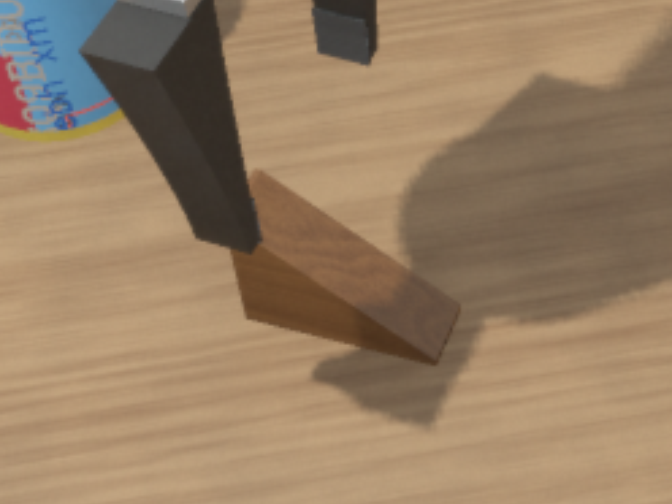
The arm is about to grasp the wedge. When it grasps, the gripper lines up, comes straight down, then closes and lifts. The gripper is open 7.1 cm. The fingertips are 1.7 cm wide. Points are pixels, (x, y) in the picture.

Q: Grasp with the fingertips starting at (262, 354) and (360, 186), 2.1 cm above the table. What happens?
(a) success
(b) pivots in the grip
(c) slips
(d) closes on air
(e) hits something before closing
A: a
